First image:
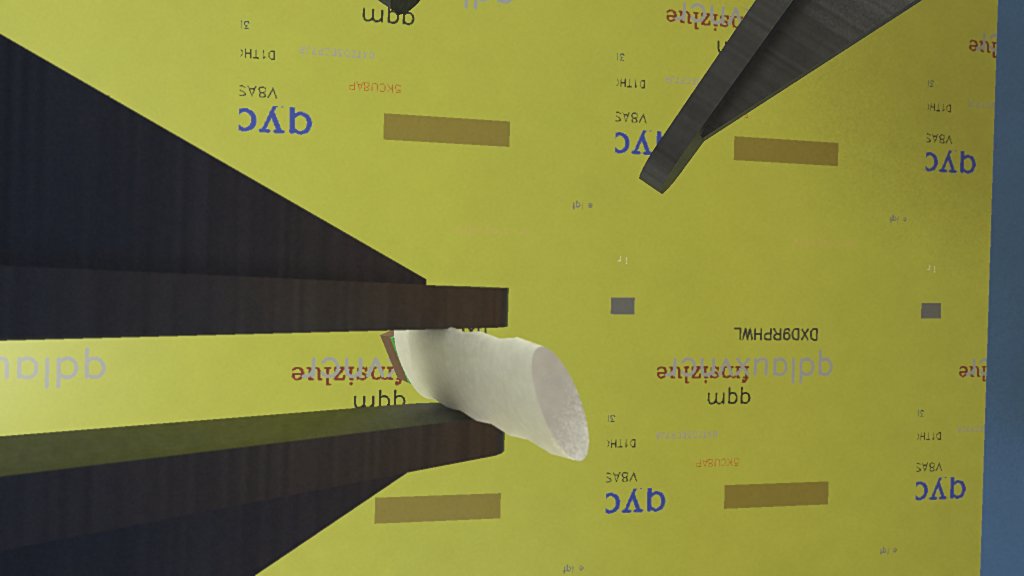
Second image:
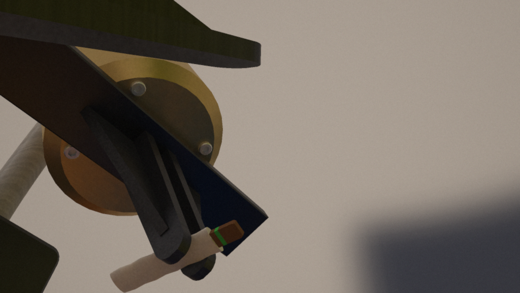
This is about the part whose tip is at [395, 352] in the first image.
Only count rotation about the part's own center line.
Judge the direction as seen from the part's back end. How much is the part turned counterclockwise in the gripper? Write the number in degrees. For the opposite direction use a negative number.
+24
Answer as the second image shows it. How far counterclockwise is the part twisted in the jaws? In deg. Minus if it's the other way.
-24
